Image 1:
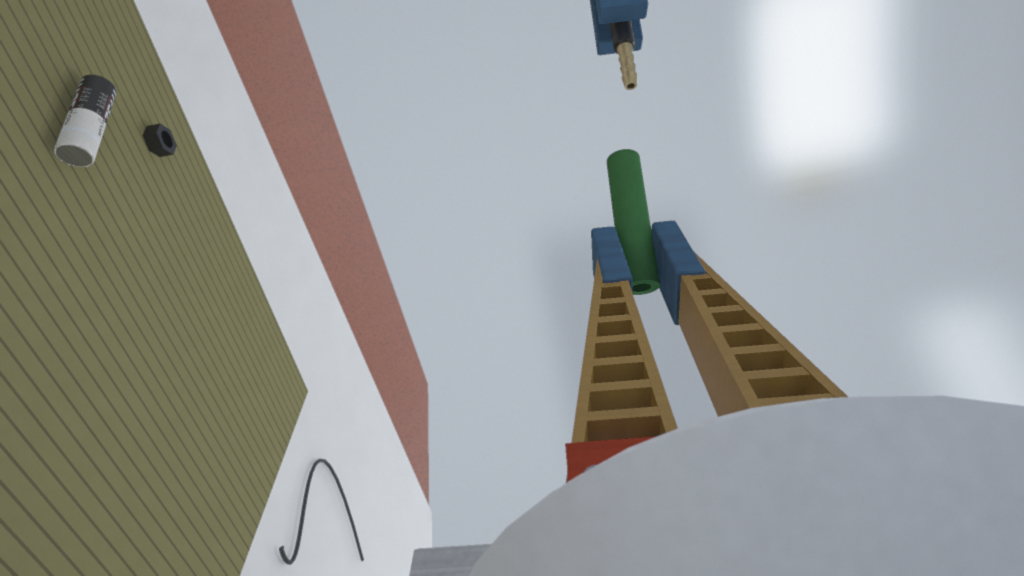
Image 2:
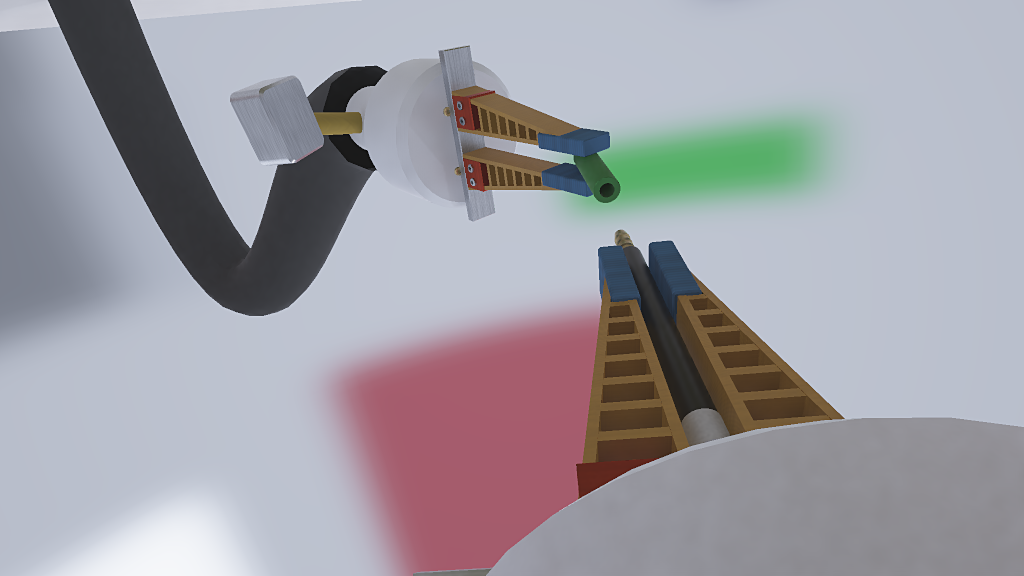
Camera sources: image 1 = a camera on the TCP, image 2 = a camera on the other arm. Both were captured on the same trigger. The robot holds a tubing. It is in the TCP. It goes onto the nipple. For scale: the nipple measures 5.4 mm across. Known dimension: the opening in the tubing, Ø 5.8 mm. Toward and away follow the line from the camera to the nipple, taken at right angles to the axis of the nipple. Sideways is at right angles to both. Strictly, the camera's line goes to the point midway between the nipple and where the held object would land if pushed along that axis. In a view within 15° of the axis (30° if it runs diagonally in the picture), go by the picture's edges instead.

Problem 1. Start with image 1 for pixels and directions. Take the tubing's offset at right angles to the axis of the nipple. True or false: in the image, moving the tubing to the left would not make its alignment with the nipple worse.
False
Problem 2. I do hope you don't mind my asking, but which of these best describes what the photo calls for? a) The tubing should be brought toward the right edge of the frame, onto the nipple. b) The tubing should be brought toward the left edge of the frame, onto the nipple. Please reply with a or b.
a
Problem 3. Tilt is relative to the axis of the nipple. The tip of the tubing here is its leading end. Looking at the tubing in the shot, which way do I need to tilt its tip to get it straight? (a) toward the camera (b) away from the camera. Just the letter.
a
